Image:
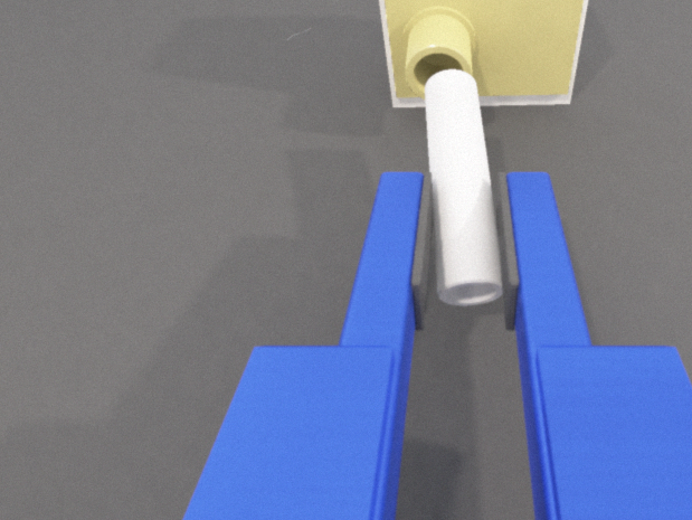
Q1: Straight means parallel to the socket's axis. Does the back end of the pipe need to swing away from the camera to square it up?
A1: No
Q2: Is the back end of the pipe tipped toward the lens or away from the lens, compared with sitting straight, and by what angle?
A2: Away from the lens, 12°
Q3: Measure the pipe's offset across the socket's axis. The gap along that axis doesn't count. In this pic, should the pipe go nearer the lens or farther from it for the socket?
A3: Farther
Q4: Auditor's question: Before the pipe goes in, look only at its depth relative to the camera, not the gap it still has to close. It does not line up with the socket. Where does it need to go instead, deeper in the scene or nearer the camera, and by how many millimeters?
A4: Deeper in the scene, 3 mm
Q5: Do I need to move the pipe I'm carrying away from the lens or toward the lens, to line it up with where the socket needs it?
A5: I need to move it away from the lens.
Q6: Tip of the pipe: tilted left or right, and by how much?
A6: Left by 4°
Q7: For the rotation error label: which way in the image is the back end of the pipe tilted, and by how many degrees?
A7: Right, 4°
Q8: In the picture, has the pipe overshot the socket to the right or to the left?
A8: It has overshot to the right.
